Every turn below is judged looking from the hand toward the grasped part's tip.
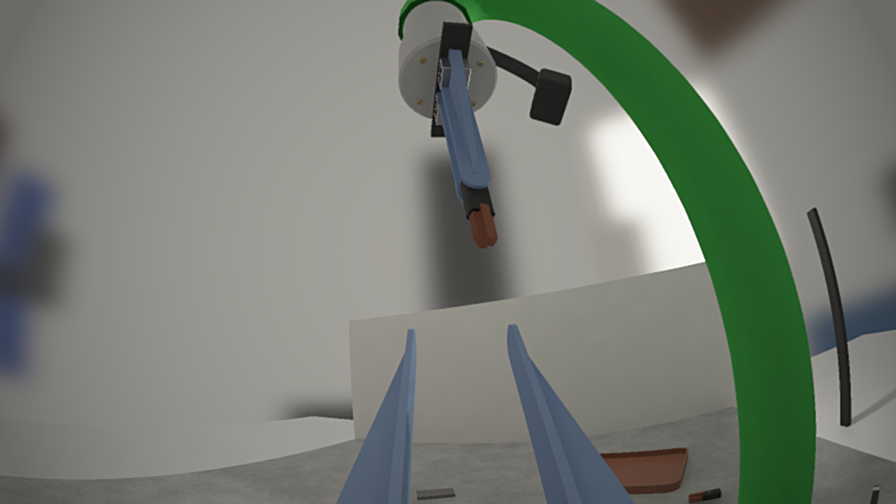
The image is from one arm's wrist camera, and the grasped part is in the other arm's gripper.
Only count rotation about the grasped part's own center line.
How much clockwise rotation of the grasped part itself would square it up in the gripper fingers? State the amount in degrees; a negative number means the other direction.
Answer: 16

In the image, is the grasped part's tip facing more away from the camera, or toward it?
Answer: toward
